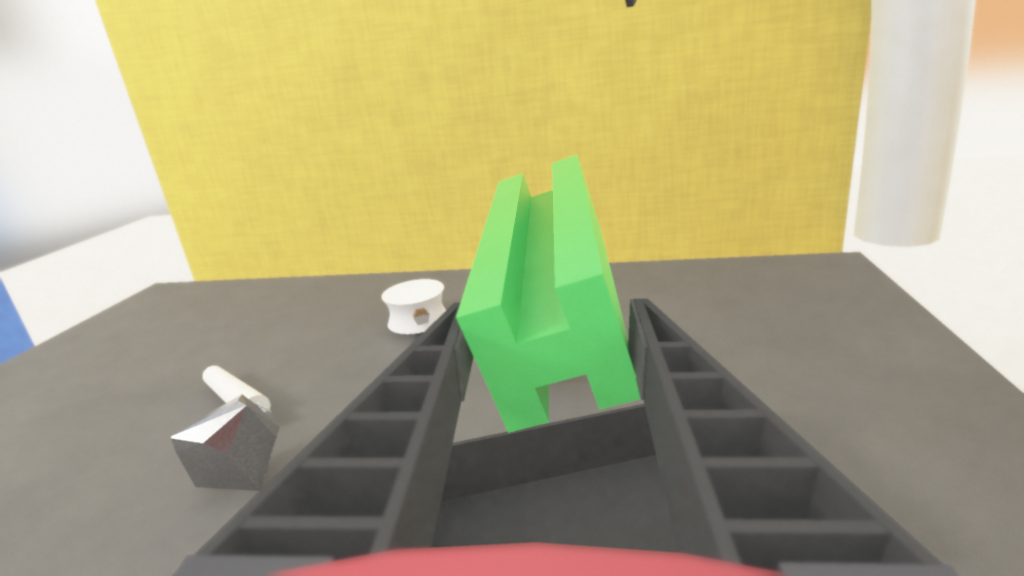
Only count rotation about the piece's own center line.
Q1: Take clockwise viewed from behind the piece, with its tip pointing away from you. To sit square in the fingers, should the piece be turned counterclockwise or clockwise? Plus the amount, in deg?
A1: clockwise, 17°
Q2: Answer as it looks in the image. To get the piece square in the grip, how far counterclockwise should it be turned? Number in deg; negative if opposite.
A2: -17
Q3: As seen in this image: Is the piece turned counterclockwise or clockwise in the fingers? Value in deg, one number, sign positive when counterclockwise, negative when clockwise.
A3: 17
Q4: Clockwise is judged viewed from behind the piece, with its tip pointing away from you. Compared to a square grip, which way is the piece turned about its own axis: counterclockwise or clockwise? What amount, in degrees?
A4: counterclockwise, 17°
